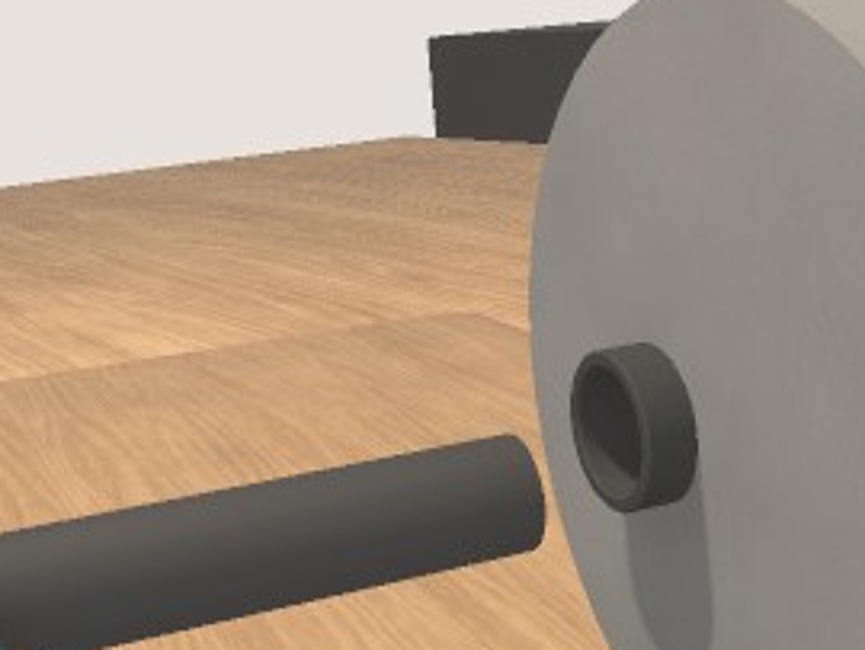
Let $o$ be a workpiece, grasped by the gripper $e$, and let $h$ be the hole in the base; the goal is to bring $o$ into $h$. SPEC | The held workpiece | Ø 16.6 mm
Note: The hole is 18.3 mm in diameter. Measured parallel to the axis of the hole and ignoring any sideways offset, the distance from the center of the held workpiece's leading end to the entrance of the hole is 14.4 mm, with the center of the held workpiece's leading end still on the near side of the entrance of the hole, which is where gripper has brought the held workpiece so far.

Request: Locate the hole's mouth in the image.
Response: [607, 432]

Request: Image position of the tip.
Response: [518, 492]

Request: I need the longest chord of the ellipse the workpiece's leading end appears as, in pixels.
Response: 120 px

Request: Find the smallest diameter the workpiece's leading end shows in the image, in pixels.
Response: 47 px

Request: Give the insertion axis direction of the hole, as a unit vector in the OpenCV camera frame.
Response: [0.90, -0.17, 0.39]

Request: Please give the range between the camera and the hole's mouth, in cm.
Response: 23.2 cm

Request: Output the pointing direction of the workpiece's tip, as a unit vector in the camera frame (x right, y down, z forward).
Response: [0.90, -0.17, 0.39]

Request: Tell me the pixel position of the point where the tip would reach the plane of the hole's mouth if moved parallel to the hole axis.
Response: [610, 472]

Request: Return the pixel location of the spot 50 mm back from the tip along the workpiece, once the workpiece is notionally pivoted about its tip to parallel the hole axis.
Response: [160, 568]

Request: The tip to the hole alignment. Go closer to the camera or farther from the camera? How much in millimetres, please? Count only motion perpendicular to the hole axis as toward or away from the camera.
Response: closer, 1.6 mm
